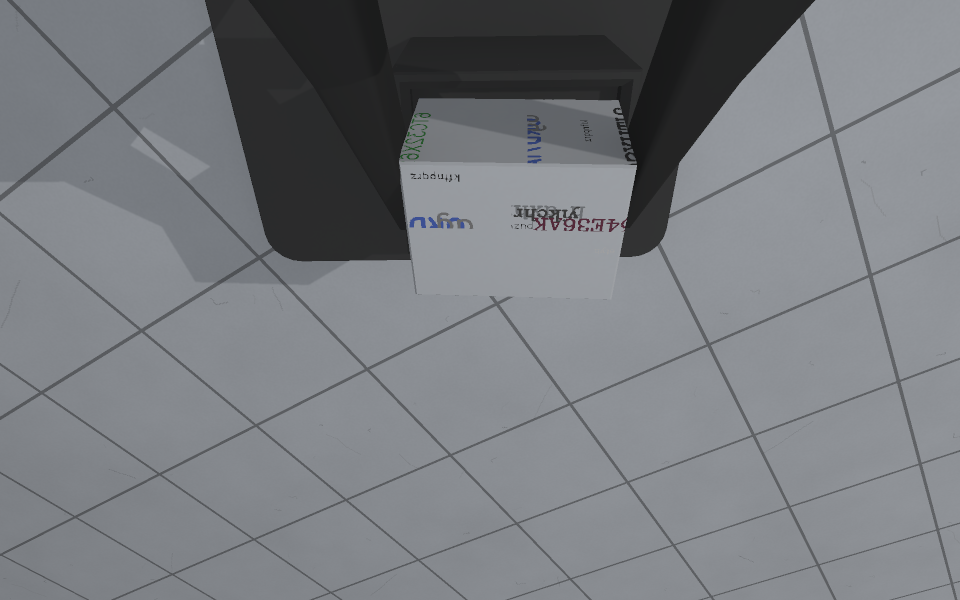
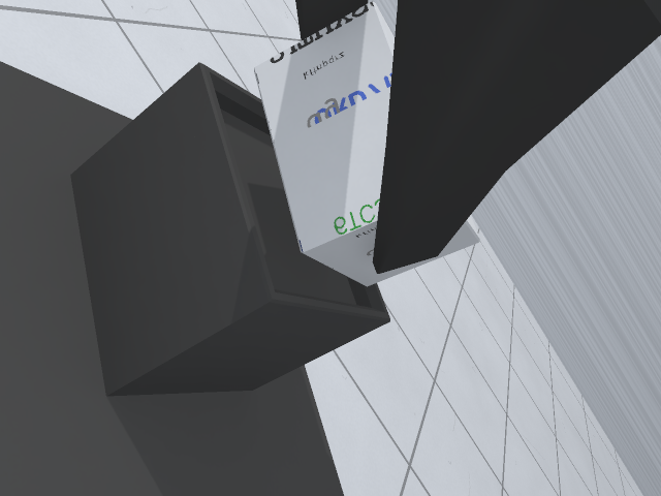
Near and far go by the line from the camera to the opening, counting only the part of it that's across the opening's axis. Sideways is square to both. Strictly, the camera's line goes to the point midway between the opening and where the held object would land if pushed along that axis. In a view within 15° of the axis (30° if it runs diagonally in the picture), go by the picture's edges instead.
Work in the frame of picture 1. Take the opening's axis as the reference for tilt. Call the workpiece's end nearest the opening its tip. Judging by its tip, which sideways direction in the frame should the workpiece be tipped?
Left
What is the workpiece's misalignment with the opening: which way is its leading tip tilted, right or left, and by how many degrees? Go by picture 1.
Right, 5 degrees
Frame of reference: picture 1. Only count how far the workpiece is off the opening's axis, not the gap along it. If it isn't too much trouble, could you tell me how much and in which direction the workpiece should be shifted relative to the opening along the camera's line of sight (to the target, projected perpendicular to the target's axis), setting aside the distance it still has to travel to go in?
2.6 mm away from the camera
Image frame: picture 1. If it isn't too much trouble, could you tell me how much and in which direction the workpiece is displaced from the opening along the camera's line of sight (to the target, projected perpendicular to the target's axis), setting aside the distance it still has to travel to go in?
2.6 mm toward the camera
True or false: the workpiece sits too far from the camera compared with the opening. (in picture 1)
False
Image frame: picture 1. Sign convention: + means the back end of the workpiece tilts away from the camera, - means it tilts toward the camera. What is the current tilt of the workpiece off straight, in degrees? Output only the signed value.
+8
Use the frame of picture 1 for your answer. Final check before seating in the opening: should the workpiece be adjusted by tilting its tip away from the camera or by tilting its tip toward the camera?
It should be adjusted by tilting its tip 8° away from the camera.
